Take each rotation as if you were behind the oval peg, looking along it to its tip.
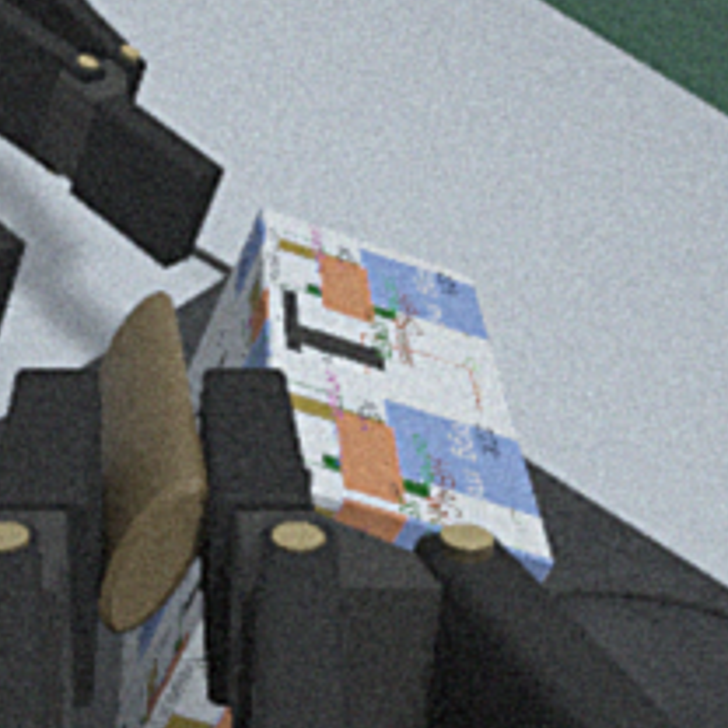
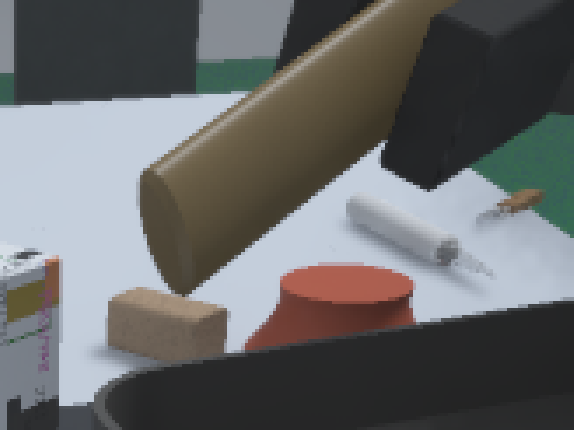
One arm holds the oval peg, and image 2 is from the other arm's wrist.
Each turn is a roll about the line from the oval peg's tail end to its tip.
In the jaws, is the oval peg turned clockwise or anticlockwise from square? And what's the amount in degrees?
clockwise, 28 degrees
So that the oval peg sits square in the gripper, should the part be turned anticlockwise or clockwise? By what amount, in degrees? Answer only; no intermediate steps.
anticlockwise, 28 degrees
